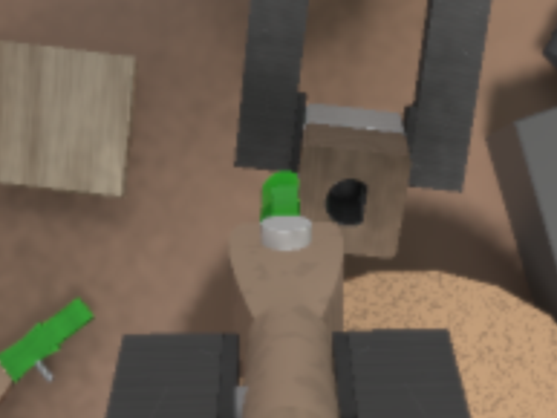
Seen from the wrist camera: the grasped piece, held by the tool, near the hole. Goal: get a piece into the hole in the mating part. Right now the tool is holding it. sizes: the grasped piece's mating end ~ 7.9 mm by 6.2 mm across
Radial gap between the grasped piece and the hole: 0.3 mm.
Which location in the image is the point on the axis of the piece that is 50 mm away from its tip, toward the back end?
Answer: (287, 303)

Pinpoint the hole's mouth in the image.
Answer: (350, 203)

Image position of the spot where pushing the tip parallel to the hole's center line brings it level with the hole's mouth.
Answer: (287, 171)

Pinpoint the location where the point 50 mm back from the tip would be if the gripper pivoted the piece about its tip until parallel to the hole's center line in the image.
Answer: (268, 324)

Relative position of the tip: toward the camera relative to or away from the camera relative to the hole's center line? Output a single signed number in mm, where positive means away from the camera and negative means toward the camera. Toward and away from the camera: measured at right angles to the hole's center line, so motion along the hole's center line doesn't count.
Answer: -5.7

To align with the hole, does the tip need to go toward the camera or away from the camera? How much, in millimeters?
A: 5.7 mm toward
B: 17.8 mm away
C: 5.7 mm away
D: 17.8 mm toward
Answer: C

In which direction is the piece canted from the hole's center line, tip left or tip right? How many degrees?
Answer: left, 3 degrees

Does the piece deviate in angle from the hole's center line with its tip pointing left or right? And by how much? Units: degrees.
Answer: left, 3 degrees

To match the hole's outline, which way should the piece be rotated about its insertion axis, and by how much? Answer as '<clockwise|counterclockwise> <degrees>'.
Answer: clockwise 7

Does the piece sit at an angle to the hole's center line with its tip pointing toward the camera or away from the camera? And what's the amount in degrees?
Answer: away, 3 degrees

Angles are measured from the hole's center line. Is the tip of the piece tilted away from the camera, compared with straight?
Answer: Yes

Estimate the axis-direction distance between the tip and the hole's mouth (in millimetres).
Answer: 12.3 mm

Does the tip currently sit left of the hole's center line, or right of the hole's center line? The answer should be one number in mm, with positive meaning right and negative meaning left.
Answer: -11.5

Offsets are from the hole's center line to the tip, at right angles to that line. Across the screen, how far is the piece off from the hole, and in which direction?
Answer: 11.5 mm to the left

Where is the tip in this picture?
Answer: (284, 193)

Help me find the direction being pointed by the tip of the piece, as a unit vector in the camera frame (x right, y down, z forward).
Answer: [0.00, -0.44, 0.90]
